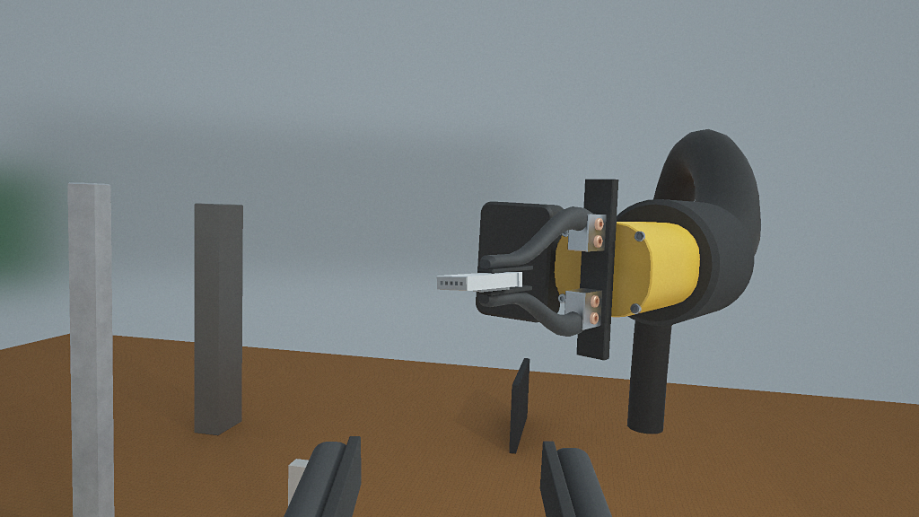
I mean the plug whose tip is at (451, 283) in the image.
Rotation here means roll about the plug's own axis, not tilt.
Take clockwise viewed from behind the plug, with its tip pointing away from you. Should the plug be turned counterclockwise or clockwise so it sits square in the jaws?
counterclockwise
